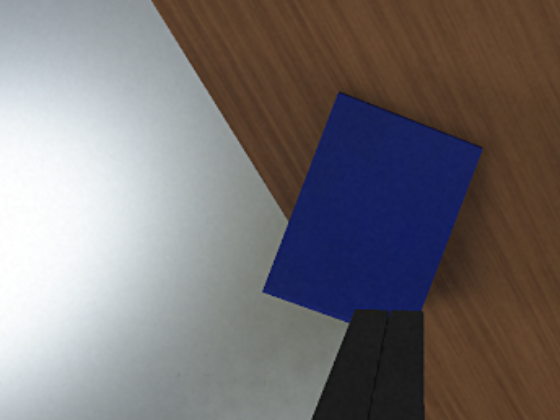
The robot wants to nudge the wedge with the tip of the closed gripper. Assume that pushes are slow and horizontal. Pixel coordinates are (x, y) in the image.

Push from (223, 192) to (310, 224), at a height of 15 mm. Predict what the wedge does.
It slides along with almost no turn.
